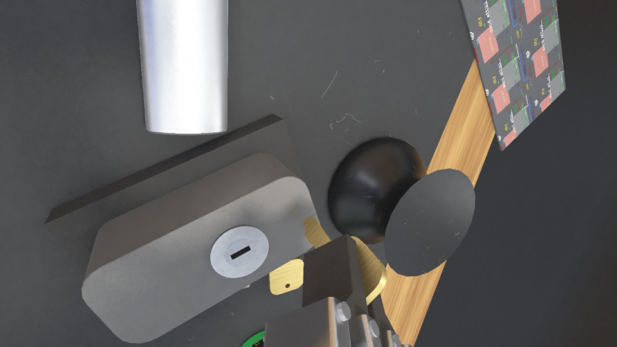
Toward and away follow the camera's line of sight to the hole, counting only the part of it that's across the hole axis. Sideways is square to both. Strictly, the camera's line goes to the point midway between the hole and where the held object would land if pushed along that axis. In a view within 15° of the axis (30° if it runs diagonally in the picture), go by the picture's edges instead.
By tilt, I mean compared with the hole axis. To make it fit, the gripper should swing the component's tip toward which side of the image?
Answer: Left

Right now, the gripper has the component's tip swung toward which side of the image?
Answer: Right

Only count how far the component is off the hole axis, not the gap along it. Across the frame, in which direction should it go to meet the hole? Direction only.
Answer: left

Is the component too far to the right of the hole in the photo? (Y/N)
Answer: Y

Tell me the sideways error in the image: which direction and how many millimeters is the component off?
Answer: Right, 33.2 mm

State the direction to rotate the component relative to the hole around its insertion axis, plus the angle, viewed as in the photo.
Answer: clockwise, 25.3°
